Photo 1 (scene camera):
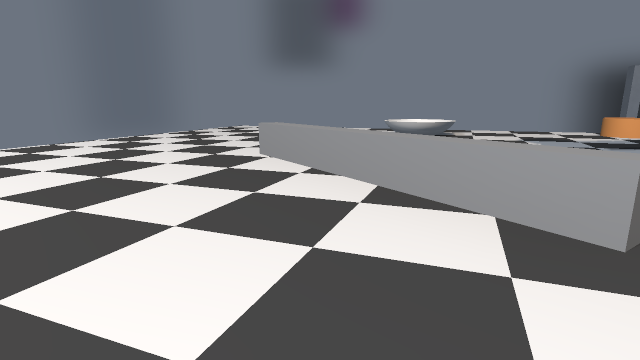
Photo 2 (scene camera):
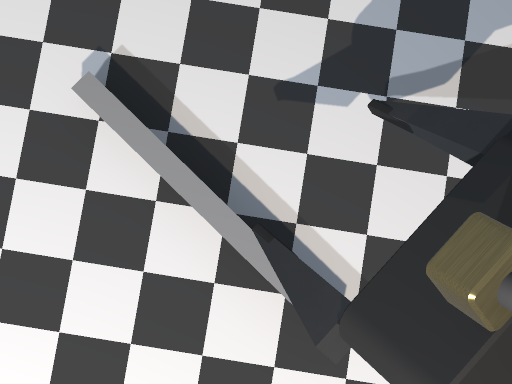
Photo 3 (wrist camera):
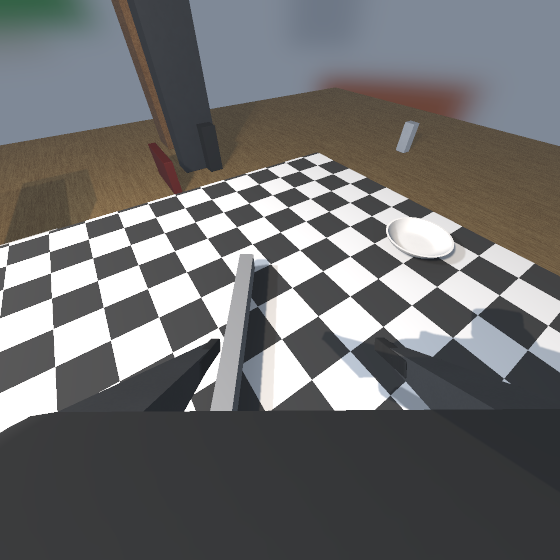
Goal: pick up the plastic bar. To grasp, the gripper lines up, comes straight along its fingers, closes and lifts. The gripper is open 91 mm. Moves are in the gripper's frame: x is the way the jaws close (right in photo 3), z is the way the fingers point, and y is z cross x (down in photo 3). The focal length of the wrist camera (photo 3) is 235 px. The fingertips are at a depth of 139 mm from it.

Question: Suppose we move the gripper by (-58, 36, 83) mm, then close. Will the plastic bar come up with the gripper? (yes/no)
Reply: yes
